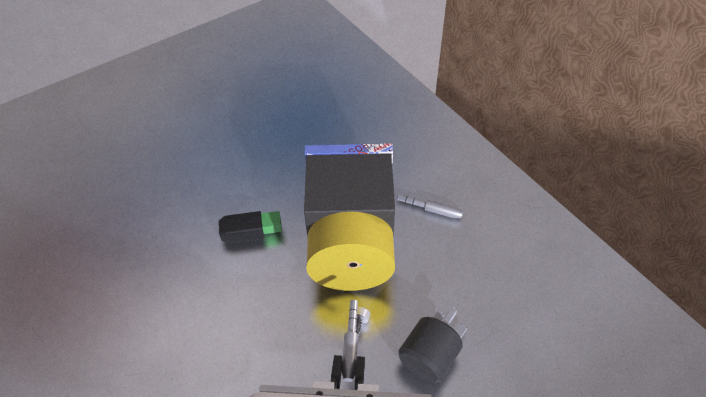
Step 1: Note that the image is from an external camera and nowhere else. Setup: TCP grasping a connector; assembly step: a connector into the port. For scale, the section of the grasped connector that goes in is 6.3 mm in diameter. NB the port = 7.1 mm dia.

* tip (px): (354, 300)
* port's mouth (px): (353, 264)
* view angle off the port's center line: 58°
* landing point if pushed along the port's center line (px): (353, 264)
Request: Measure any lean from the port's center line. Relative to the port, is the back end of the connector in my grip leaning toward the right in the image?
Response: No
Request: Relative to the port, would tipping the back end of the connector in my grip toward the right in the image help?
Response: Yes
